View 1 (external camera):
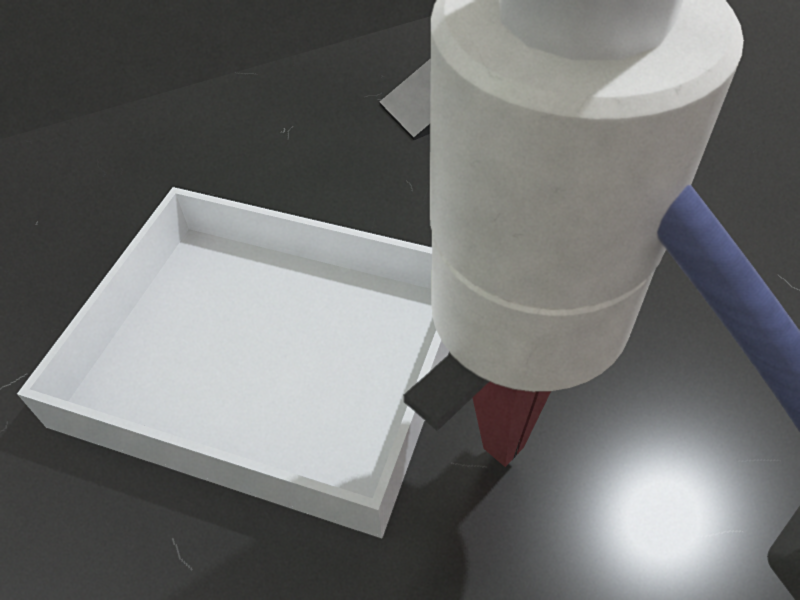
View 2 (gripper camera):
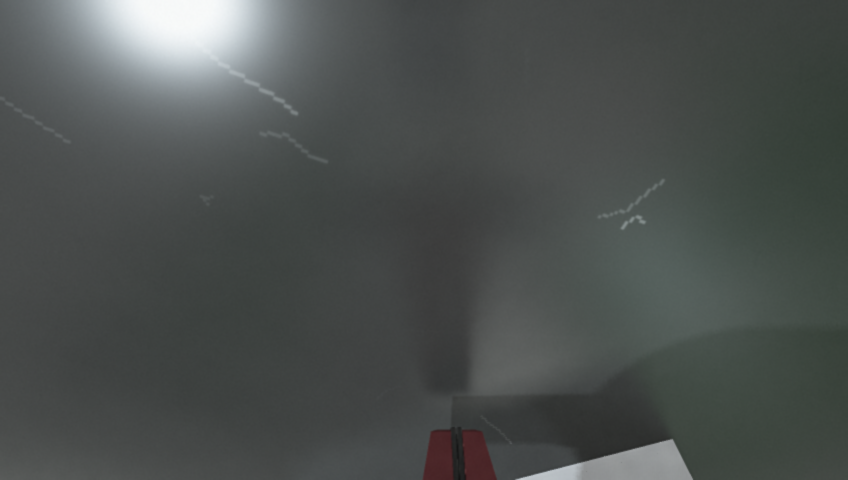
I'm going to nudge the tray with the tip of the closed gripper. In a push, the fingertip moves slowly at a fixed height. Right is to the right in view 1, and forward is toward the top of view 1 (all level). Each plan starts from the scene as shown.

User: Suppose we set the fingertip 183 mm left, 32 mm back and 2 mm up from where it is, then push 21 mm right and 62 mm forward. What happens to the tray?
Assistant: It slides, and turns clockwise by about 10° (seen from above).

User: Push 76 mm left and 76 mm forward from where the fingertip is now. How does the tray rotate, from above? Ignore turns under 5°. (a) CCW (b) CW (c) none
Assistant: a
